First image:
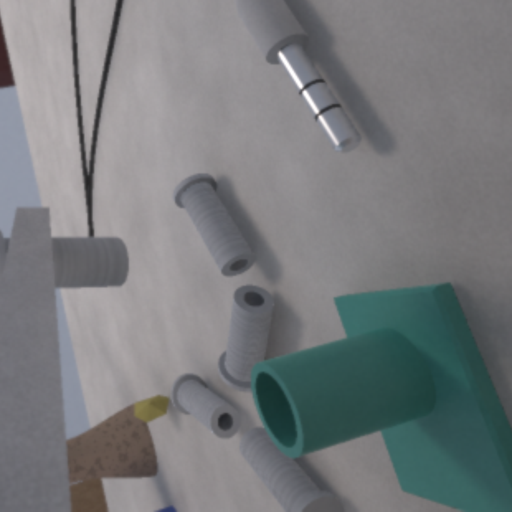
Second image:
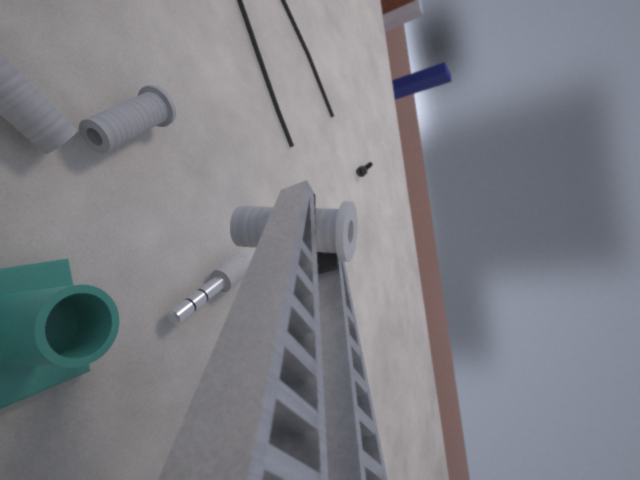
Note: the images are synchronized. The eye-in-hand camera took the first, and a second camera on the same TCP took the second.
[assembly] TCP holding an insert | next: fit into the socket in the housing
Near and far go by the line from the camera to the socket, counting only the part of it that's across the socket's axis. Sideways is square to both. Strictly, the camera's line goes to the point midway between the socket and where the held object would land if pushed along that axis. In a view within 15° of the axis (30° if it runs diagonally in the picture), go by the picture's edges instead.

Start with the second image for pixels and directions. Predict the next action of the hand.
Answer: Tilt the insert's tail end 11° toward the top of the picture and 11° toward the viewer, pivoting on its tip. Shift the insert 1.98 cm toward the bottom of the picture and 3.60 cm toward the viewer. Then slide it straight in.
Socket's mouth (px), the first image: [275, 408]
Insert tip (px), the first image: [117, 261]
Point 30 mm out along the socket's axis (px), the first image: [141, 449]
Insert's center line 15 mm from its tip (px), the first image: [61, 262]
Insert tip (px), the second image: [240, 226]
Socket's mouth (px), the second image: [80, 325]
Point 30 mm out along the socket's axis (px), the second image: [167, 322]
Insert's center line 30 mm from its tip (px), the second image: [340, 231]
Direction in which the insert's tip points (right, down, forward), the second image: [-0.95, -0.05, 0.31]
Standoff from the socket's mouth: 2.03 cm
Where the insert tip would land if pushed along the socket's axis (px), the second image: [191, 235]
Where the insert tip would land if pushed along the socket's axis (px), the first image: [193, 244]
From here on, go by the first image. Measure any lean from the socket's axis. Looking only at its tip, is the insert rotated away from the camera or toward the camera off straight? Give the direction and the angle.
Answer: Away from the camera, 12°
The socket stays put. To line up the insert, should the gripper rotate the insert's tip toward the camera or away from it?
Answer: Rotate the tip 12° toward the camera.
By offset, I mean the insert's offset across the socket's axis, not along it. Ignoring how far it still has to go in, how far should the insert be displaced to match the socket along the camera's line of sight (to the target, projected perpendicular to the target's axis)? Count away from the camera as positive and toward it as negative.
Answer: -14.3 mm
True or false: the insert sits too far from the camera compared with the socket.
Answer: True
